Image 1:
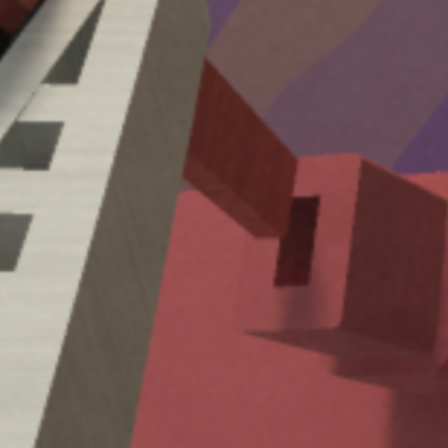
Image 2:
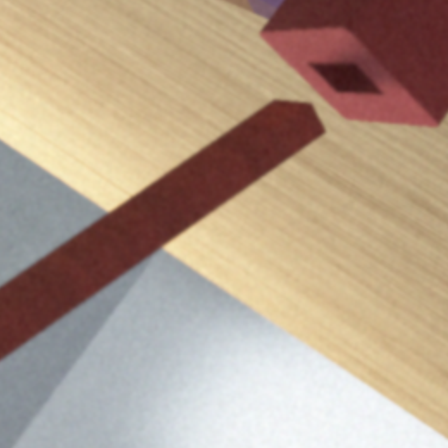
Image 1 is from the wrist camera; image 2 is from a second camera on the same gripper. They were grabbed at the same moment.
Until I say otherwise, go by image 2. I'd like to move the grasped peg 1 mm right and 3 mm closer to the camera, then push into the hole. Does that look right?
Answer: Not yet. Swing the grasped peg's tail end 18° right and 6° farther from the camera, pivoting on its tip. Then make that move, and push it straight in.
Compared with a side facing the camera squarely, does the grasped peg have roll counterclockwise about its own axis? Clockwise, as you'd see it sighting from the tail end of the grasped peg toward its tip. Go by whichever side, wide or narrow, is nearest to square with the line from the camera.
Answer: No
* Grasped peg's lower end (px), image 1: (277, 198)
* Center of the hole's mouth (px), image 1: (297, 240)
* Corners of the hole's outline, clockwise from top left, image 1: (285, 197), (320, 195), (308, 285), (272, 287)
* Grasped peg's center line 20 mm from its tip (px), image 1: (217, 141)
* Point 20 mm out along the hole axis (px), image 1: (176, 196)
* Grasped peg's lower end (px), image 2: (300, 115)
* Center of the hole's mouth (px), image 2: (345, 78)
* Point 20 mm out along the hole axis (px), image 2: (221, 246)
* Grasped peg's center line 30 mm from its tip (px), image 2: (43, 292)
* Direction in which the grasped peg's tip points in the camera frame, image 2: [0.77, -0.59, 0.24]
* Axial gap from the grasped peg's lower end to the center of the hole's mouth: 5 mm
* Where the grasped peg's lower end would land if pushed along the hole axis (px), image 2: (327, 77)
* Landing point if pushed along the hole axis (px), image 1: (302, 208)
